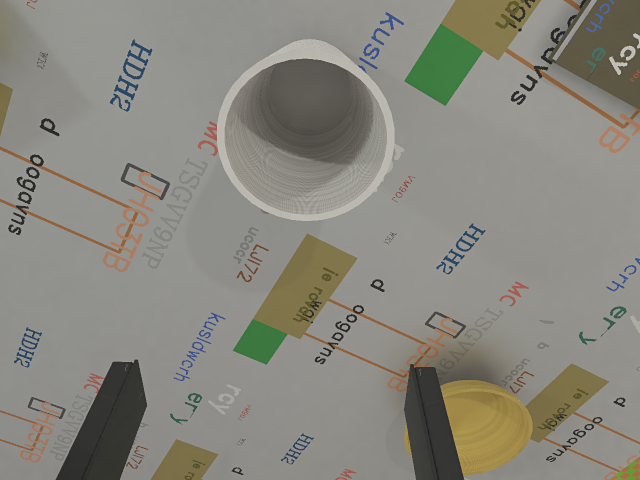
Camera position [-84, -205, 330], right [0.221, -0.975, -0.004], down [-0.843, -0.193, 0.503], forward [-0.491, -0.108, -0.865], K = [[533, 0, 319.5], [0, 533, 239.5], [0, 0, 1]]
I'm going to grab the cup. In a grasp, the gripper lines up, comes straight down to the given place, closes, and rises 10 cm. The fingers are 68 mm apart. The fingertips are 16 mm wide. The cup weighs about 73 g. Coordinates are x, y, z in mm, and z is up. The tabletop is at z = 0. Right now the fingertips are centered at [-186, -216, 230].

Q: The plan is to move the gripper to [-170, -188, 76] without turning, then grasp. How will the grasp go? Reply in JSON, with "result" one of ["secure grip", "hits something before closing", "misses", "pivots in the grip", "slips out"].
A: {"result": "secure grip"}

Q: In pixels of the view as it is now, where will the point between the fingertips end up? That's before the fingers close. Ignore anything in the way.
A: [248, 120]

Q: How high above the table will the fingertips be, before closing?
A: 76 mm

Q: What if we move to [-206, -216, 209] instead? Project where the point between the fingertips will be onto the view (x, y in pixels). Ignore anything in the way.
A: [268, 382]

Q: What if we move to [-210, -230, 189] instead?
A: [311, 354]

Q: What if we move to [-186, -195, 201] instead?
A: [214, 302]

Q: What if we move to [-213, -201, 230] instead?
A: [206, 444]

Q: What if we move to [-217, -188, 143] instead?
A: [212, 274]

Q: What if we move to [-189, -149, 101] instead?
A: [152, 158]

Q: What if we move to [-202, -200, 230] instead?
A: [206, 417]

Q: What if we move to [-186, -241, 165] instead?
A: [356, 265]
